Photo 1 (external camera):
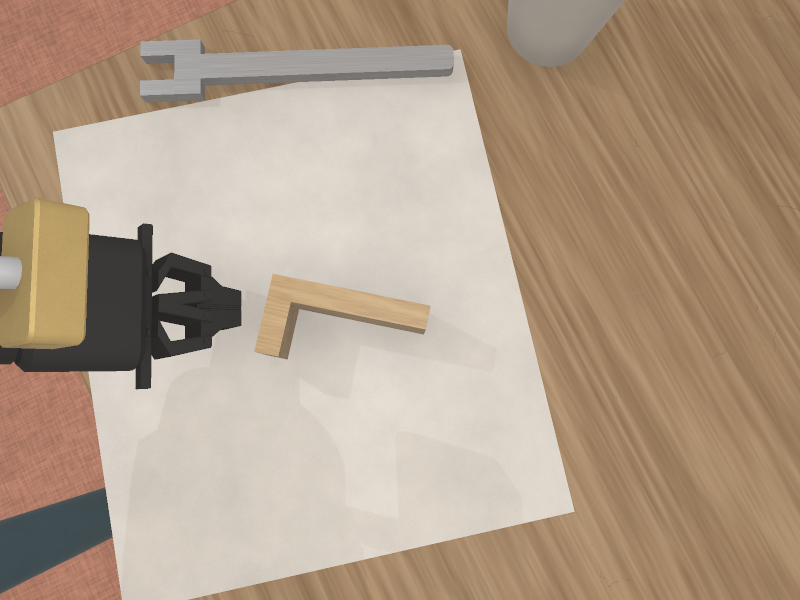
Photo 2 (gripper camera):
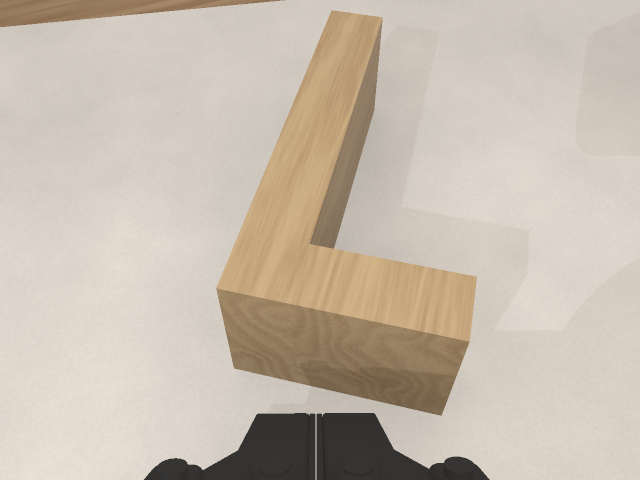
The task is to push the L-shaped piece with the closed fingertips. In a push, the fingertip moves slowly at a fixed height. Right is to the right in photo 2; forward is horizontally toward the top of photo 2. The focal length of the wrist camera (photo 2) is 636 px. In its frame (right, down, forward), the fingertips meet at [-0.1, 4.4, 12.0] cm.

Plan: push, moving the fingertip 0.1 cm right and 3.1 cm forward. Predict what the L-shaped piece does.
It slides along with almost no turn.
